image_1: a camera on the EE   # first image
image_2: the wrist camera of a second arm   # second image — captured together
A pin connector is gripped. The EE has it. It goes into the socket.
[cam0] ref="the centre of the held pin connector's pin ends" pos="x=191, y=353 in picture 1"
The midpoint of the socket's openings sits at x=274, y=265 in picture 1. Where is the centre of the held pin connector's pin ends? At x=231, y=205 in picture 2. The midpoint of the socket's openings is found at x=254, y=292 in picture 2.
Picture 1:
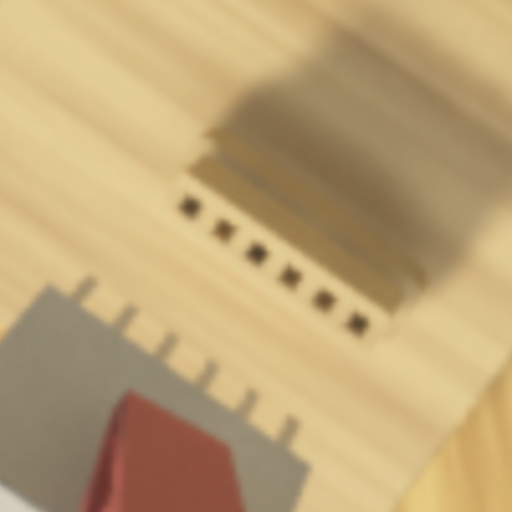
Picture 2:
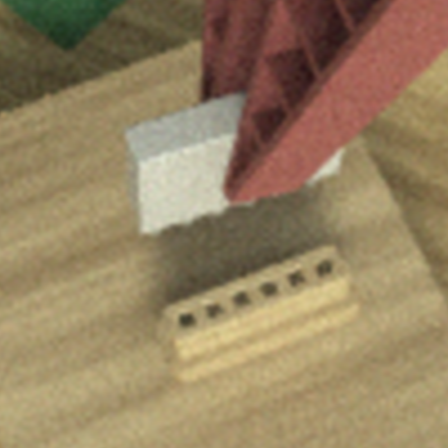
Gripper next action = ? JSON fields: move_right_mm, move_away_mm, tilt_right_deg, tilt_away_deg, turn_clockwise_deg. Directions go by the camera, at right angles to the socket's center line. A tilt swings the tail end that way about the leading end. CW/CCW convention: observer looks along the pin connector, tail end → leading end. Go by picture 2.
{"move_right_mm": 1.7, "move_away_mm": -0.8, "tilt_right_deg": -5, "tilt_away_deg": 5, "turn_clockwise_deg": -2}
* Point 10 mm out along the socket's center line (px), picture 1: x=254, y=292
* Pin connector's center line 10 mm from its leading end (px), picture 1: x=161, y=403
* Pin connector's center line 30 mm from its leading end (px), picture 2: x=237, y=127
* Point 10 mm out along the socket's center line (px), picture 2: x=251, y=269
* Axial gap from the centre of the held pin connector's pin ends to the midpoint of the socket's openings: 33.4 mm
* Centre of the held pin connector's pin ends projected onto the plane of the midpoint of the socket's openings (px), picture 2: x=244, y=289
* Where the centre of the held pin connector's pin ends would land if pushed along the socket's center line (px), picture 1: x=270, y=251
